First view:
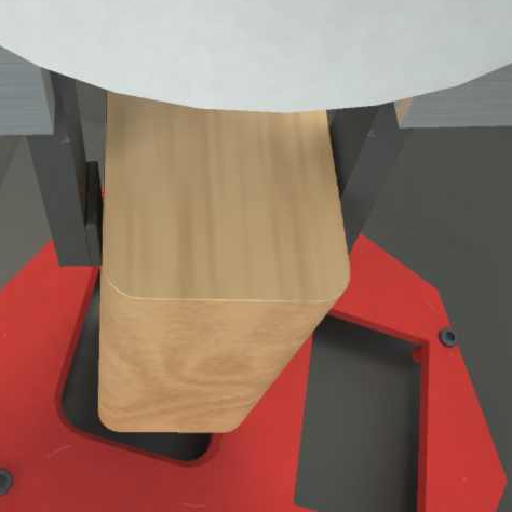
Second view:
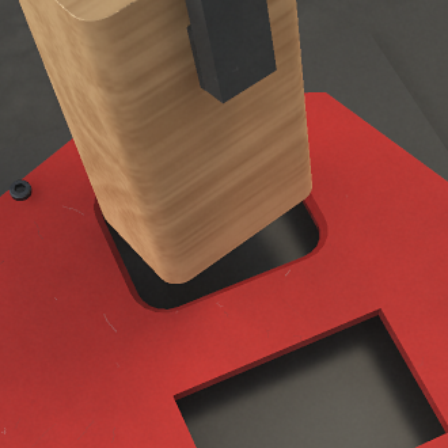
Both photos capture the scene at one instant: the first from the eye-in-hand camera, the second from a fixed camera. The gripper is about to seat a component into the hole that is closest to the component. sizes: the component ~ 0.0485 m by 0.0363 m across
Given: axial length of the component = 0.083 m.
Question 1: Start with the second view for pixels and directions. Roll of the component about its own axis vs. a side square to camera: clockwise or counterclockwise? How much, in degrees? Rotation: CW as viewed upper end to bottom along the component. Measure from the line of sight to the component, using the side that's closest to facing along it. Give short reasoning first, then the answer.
Across its bottom, its midline runs from [133, 249] to [277, 150]
Square to the camera, that would run from [118, 219] to [295, 178]
So it's rolled about 27° counterclockwise
Final answer: Counterclockwise, 27°
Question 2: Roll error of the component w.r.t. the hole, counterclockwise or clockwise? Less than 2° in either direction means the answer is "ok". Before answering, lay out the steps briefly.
Across its bottom, its midline runs from [133, 249] to [277, 150]
Matched to the hole, that would run from [123, 234] to [288, 164]
So it's rolled about 14° counterclockwise
Final answer: Counterclockwise
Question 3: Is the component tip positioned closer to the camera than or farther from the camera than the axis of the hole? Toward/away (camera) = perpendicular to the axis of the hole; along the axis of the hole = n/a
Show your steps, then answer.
The second view: bottom at [207, 198], hole at [210, 217]
The first view: bottom at [169, 338], hole at [155, 348]
Let g be the gap along the axis, d the offset away from the second view's camera, and s the offset to the right in the second view
s ≈ -0.7 mm
In the second view it looks 4.9 mm out along the axis: 0.52 g + 0.85 d = 4.9
In the first view it looks 1.3 mm across the axis (right is positive): -1.0 d + 0.01 s = 1.3
Solving: g = 11.6 mm, d = -1.3 mm
Final answer: Closer
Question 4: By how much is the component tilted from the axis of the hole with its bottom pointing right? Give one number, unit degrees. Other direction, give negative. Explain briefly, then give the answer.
Bottom at [207, 198]
50 mm back along its center line: [172, 54]
If it were straight, that would be at [201, 74]
The difference has a component of 28.0 px left
At about 4.56 px/mm, that's 28.0 / 4.56 = 6.1 mm
Its upper end leans asin(6.1 / 50) = 7° that way, so its bottom points right
Final answer: 7
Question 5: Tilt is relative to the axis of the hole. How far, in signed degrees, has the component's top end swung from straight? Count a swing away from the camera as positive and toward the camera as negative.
+7°
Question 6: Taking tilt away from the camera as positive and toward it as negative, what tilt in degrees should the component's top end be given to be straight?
-7°
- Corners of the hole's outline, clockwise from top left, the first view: [107, 243], [241, 287], [209, 467], [54, 420]
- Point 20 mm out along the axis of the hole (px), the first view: [175, 321]
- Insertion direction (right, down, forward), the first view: [-0.24, 0.46, 0.86]
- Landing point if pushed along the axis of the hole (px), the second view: [208, 221]
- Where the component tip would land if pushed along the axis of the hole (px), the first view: [158, 353]
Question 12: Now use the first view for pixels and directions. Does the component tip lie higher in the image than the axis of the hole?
No
